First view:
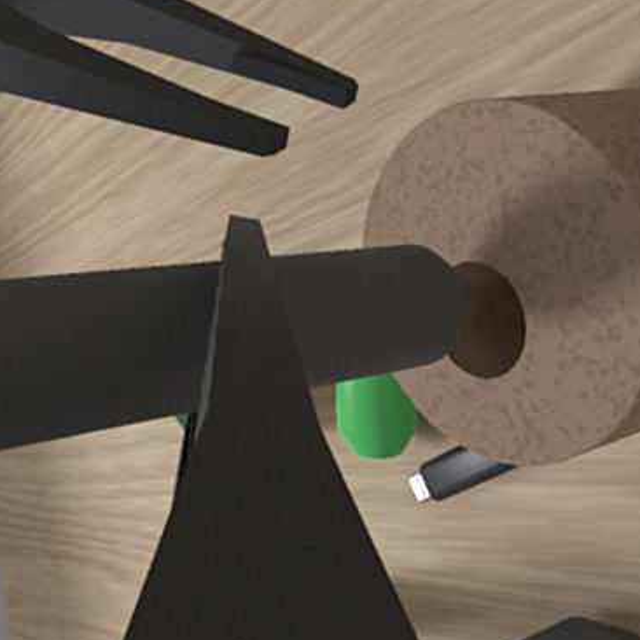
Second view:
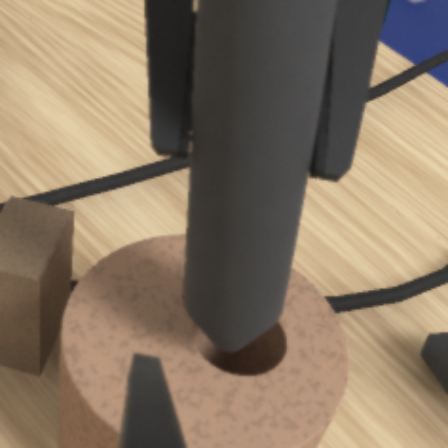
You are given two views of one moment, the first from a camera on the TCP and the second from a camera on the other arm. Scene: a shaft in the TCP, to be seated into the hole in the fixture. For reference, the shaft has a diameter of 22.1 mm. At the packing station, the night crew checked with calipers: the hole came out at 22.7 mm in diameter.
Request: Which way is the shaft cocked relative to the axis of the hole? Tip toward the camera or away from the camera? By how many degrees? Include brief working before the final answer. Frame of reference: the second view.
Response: Tip at [228, 339]
50 mm back along its center line: [249, 162]
If it were straight, that would be at [276, 170]
The difference has a component of 1.6 px away from the camera
At about 3.26 px/mm, that's 1.6 / 3.26 = 0.5 mm
Its back end leans asin(0.5 / 50) = 1° that way, so its tip points toward the camera
So: toward, 1°
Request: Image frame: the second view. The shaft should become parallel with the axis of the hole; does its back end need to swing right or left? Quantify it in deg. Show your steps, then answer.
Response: Tip at [228, 339]
50 mm back along its center line: [249, 162]
If it were straight, that would be at [276, 170]
The difference has a component of 27.6 px left
At about 5.45 px/mm, that's 27.6 / 5.45 = 5.1 mm
Its back end leans asin(5.1 / 50) = 6° that way, so its tip points right
So: right, 6°
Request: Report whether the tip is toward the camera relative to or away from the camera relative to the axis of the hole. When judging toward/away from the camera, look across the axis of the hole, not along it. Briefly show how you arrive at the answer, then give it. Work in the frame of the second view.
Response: The second view: tip at [228, 339], hole at [240, 336]
The first view: tip at [460, 298], hole at [477, 320]
Let g be the gap along the axis, d the offset away from the second view's camera, and s the offset to the right in the second view
s ≈ -2.5 mm
In the second view it looks -1.3 mm out along the axis: 0.65 g + 0.76 d + 0.01 s = -1.3
In the first view it looks 1.9 mm out along the axis: 0.68 g - 0.4 d + 0.61 s = 1.9
Solving: g = 2.7 mm, d = -4.0 mm
So: toward
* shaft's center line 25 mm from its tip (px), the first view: [367, 311]
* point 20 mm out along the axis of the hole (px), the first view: [400, 339]
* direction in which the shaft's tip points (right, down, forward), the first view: [0.80, -0.07, 0.59]
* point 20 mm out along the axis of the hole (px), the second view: [258, 279]
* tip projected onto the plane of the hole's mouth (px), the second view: [226, 346]
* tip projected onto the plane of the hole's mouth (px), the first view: [470, 296]
